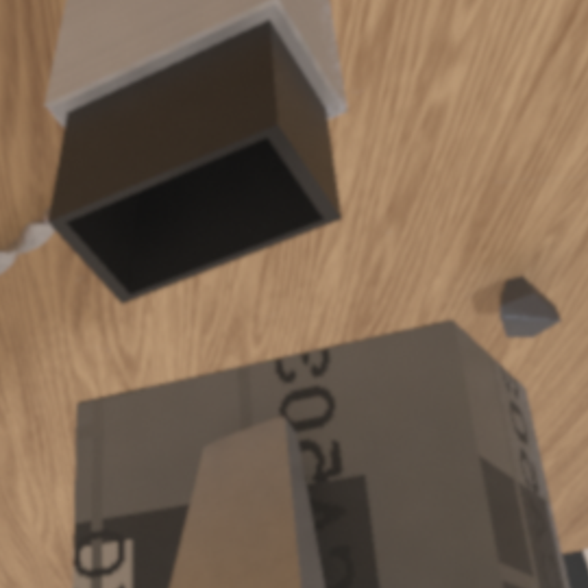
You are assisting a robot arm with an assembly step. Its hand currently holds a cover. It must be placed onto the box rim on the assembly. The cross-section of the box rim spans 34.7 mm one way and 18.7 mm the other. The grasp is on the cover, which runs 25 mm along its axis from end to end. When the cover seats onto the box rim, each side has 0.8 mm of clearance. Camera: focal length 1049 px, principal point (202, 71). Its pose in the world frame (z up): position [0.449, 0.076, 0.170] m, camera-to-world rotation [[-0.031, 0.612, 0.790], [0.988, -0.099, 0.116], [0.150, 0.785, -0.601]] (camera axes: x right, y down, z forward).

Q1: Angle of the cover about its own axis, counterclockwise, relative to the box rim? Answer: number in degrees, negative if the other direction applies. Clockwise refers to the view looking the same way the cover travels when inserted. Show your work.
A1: Across its leading end, its midline runs from (139, 426) to (492, 354)
Matched to the box rim, that would run from (139, 426) to (492, 354)
So it's rolled about 0°
Final answer: 0
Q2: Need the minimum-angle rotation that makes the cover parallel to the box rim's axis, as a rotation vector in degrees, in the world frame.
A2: [4, -20, -2]
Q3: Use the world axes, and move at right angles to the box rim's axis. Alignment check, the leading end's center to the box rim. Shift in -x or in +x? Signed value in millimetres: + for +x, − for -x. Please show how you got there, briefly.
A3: Move right ≈ -12.2 mm, along [-0.08, 0.99, 0.14]
Move away from the camera ≈ 5.6 mm, along [0.96, 0.03, 0.28]
x: -12.2 × -0.08 + 5.6 × 0.96 = 6.4 mm
Final answer: 6.4
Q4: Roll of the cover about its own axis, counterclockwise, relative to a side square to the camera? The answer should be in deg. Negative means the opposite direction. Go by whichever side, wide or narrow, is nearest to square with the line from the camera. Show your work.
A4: Across its leading end, its midline runs from (139, 426) to (492, 354)
Square to the camera, that would run from (112, 408) to (498, 377)
So it's rolled about 23° counterclockwise
Final answer: 23
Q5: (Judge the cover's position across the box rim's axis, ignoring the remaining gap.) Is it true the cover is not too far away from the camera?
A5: Yes
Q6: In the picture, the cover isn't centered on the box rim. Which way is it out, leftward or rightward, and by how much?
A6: Rightward, 12.2 mm
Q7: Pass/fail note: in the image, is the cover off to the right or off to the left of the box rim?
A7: Off to the right
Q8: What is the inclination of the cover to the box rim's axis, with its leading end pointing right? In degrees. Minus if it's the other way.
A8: -2
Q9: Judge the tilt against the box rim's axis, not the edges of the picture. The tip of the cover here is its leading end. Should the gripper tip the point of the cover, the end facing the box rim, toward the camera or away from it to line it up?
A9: Away from it
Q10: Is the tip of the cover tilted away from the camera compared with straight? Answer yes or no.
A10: no
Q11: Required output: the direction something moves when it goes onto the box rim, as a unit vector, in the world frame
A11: [0.27, 0.16, -0.95]
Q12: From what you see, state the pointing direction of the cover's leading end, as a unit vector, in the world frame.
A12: [-0.07, 0.10, -0.99]
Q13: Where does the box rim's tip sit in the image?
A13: (194, 220)
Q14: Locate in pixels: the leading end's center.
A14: (303, 393)
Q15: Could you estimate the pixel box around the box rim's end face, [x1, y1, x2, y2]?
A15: [47, 124, 342, 304]
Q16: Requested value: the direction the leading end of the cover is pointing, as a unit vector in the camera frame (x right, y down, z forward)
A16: [-0.05, -0.83, 0.55]
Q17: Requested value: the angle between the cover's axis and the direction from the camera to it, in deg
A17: 74°
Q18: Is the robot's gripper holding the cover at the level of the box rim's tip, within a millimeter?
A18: no
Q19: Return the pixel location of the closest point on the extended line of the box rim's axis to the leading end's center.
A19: (190, 427)
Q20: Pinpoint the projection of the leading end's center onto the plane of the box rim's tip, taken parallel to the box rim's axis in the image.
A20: (286, 187)
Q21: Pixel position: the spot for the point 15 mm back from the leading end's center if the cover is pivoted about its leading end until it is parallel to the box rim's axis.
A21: (314, 527)
